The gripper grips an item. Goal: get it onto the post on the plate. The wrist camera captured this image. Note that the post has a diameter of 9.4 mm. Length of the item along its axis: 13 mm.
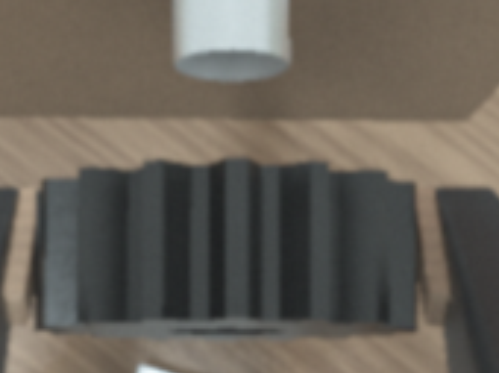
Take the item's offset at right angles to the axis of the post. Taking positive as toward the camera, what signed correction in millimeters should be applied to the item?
+14.4 mm
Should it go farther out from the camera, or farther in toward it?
Farther in toward the camera, 14.4 mm.
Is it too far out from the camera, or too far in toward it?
Too far out from the camera, 14.4 mm.
